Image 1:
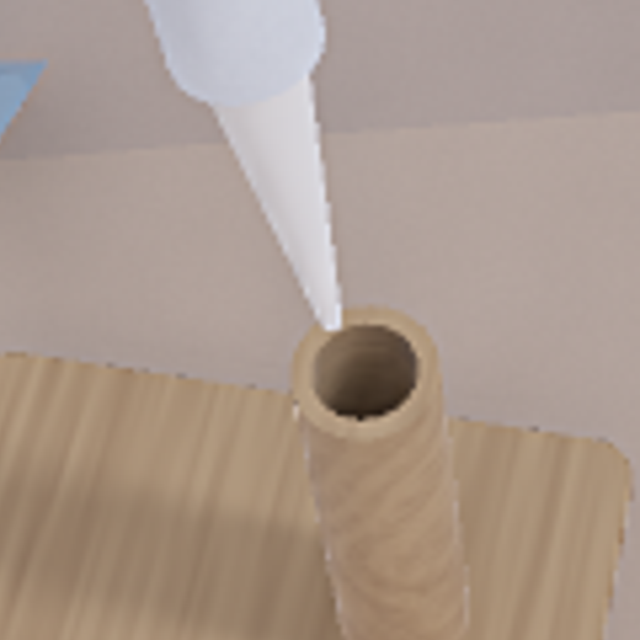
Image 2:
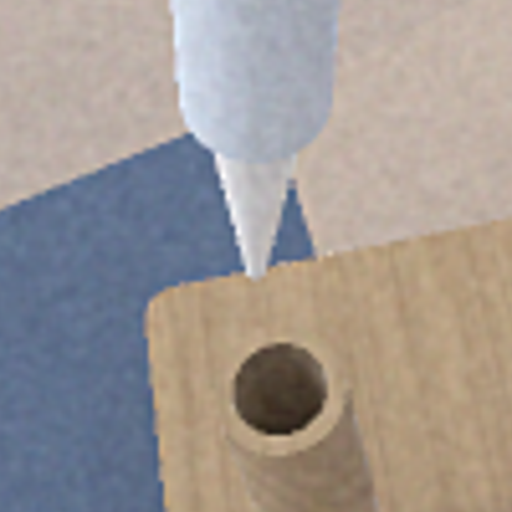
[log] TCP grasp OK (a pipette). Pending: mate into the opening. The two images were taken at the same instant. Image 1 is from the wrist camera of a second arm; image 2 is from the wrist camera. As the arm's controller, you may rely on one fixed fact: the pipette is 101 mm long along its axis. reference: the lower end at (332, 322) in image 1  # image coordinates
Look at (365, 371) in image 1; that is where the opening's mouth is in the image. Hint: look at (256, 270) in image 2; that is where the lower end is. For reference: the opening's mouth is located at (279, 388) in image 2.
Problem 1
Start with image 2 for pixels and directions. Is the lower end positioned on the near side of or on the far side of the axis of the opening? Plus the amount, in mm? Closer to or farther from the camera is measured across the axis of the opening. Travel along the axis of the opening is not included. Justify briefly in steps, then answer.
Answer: Image 2: lower end at (256, 270), opening at (279, 388)
Image 1: lower end at (332, 322), opening at (365, 371)
Let g be the gap along the axis, d the offset away from image 2's camera, and s the offset to the right in image 2
s ≈ 1.0 mm
In image 2 it looks 9.3 mm out along the axis: 0.44 g + 0.9 d - 0.01 s = 9.3
In image 1 it looks 3.9 mm out along the axis: 0.47 g - 0.86 d + 0.21 s = 3.9
Solving: g = 14.1 mm, d = 3.4 mm
Final answer: 3.4 mm to the far side

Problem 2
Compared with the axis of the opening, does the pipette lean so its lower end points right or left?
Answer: Left

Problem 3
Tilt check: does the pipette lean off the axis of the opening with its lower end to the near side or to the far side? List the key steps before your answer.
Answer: If it were straight, the pipette would be seen about 30° from end-on
It's seen about 22° from end-on
Its top leans 30 - 22 = 8° to the near side, so its lower end points to the far side
Final answer: Far side

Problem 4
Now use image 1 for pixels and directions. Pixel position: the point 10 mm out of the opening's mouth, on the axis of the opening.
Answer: (354, 309)

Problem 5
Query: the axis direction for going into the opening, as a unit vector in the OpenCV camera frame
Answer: [-0.03, 0.57, 0.82]

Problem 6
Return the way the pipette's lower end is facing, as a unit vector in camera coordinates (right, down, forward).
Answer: [0.09, 0.68, 0.73]

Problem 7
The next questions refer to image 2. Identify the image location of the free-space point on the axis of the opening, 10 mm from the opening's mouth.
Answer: (263, 335)

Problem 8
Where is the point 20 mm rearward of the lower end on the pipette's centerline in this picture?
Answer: (256, 162)

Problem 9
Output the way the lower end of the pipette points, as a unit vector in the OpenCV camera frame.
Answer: [0.00, 0.60, 0.80]

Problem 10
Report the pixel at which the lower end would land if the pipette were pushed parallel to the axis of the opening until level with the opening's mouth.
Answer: (280, 349)

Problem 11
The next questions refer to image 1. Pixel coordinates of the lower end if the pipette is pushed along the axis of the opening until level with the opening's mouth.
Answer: (347, 410)

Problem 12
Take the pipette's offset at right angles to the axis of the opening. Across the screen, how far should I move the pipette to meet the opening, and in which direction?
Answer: 1.8 mm to the right

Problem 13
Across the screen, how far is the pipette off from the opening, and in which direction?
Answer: 1.8 mm to the left

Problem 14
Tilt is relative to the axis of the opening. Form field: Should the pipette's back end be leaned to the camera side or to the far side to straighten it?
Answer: The back end should be leaned 9° to the camera side.
